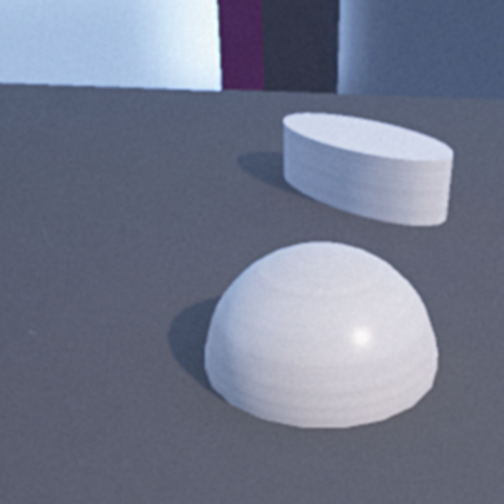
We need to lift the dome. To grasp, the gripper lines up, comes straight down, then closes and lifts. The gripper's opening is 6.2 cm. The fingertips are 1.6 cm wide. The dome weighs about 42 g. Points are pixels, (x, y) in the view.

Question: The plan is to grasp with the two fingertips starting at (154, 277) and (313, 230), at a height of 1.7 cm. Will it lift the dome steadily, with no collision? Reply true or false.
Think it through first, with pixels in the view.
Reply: Way in: clear.
Between the pads: nothing. They close 1.0 cm to the side of it.
Answer: false
